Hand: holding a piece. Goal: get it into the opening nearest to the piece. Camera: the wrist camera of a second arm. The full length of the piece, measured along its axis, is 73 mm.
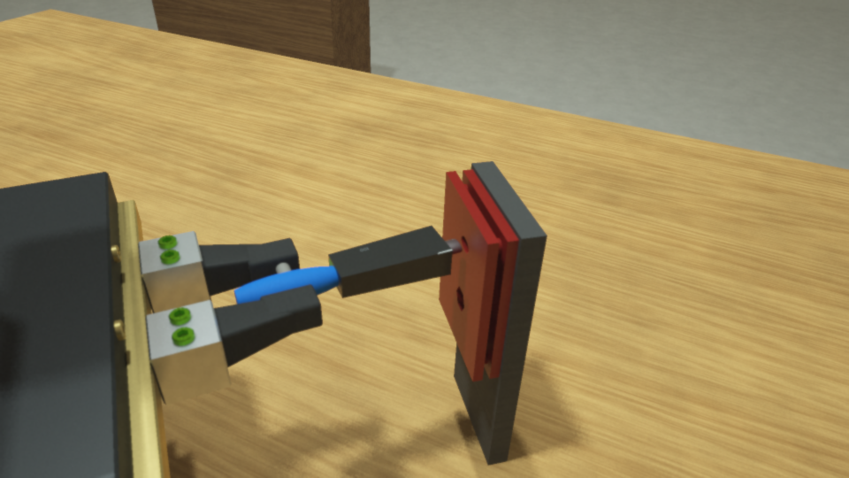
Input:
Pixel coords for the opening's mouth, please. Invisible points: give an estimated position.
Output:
(464, 244)

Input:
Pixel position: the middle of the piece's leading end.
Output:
(457, 245)

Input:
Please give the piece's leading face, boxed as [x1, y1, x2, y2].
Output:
[453, 238, 462, 252]

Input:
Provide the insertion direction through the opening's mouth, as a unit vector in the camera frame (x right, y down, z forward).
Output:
[0.97, -0.12, 0.22]

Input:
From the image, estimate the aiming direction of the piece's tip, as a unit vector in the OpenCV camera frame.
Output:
[0.91, -0.22, 0.36]

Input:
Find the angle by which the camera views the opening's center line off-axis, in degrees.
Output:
74

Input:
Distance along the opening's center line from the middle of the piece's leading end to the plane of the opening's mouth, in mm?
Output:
2.4 mm

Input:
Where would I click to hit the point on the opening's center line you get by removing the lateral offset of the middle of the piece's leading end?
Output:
(458, 245)

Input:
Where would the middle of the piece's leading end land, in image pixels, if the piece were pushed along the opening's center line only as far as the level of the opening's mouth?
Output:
(464, 244)

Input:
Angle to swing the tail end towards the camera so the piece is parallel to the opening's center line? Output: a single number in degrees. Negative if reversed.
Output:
-9

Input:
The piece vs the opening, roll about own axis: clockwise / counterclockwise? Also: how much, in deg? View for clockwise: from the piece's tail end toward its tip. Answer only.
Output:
0 deg

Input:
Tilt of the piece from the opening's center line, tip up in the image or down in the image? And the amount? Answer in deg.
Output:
6 deg up

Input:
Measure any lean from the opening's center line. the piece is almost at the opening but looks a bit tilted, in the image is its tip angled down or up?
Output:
its tip is angled up.
